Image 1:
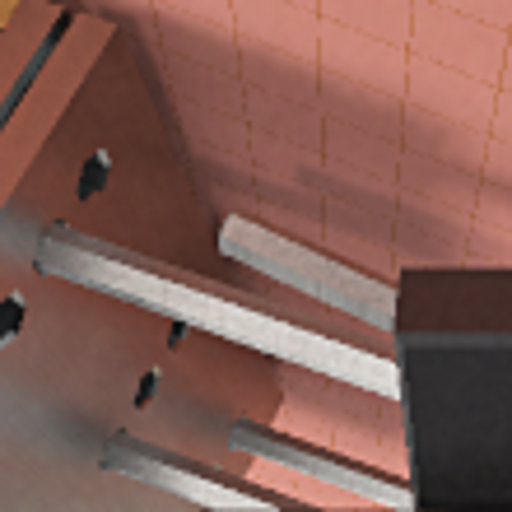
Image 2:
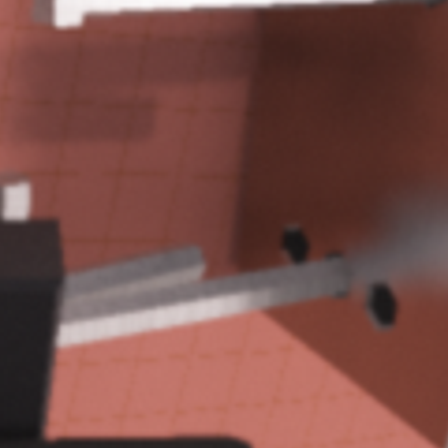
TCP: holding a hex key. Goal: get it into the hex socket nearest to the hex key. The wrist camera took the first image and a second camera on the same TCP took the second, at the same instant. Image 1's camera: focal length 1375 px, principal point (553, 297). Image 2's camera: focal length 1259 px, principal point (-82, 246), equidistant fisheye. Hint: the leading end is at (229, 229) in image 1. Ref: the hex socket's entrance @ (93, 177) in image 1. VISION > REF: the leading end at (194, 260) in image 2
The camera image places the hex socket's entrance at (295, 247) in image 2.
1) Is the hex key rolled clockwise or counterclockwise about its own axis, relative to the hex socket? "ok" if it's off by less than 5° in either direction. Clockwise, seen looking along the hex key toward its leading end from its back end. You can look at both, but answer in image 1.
Clockwise
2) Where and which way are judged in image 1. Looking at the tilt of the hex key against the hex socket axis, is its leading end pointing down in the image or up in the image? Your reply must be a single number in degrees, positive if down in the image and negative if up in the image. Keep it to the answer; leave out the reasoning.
-5
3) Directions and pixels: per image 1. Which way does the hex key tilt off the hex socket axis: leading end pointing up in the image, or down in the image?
Up
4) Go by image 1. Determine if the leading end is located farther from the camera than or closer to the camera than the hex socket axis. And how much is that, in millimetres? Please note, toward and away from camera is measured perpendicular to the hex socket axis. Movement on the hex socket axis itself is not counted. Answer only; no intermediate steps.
0.6 mm farther
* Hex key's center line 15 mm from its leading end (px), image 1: (339, 281)
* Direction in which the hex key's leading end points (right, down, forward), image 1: [-0.89, -0.41, 0.19]
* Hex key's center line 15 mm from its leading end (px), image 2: (106, 281)
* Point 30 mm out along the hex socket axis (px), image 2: (118, 276)
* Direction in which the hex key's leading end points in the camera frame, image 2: [0.89, -0.18, 0.41]
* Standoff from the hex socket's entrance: 17.9 mm
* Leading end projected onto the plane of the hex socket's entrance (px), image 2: (296, 243)
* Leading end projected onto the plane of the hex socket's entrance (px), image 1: (95, 181)
